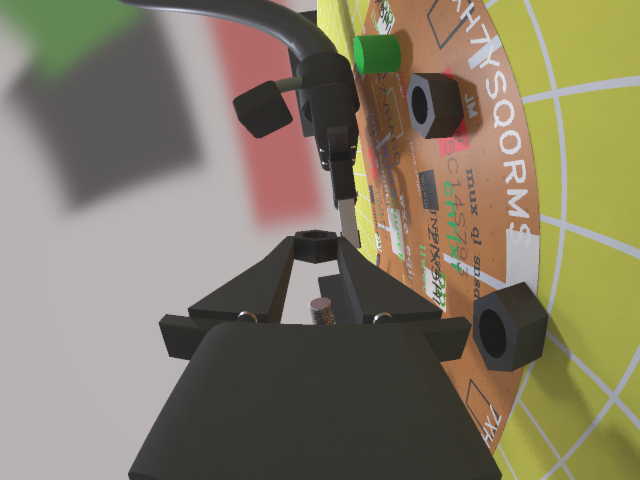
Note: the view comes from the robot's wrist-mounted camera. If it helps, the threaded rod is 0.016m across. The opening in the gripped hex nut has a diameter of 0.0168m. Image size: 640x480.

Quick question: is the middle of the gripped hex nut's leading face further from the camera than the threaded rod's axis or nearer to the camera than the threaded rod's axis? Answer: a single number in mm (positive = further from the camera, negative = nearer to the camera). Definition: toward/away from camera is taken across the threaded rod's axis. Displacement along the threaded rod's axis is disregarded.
-1
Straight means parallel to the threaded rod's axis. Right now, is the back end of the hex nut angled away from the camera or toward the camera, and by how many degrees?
Away from the camera, 3 degrees
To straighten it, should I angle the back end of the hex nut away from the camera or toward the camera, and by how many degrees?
Toward the camera, 3 degrees
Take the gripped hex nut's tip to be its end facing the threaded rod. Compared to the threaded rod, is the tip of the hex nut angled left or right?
Left.
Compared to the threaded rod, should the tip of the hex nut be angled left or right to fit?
Right.
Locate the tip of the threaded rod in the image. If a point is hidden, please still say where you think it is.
[320, 302]
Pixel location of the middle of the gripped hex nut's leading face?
[315, 256]
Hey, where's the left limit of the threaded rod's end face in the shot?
[309, 304]
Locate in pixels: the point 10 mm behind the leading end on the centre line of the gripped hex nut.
[315, 240]
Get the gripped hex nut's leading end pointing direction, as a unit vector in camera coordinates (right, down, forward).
[-0.01, 0.97, 0.26]
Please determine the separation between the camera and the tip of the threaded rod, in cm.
17.9 cm
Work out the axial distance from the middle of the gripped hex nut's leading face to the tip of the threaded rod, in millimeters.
35 mm
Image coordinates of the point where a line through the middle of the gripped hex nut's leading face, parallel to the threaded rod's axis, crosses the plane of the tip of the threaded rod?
[324, 303]
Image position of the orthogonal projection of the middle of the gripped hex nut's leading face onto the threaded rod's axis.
[310, 256]
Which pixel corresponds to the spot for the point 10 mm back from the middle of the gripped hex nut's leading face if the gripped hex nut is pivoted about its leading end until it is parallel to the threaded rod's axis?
[312, 241]
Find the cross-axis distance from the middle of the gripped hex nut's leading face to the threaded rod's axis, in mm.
3 mm
